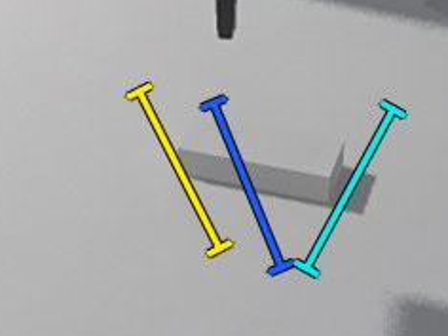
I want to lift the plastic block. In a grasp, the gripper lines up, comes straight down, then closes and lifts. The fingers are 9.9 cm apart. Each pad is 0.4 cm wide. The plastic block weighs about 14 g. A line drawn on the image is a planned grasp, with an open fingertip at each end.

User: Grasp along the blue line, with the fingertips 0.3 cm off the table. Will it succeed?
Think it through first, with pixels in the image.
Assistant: Open fingertips: [213, 103] and [281, 267]
Way in: clear.
The fingers overlap it by 0.9 cm from their tips.
Width at the pads: 2.5 cm
Once gripped, the pads press on it about 20° from head-on.
Weight: about 14 g
Center of mass: [261, 156], 0.9 cm horizontally from the middle of where it's gripped
The pads can hold that.
Answer: Yes.
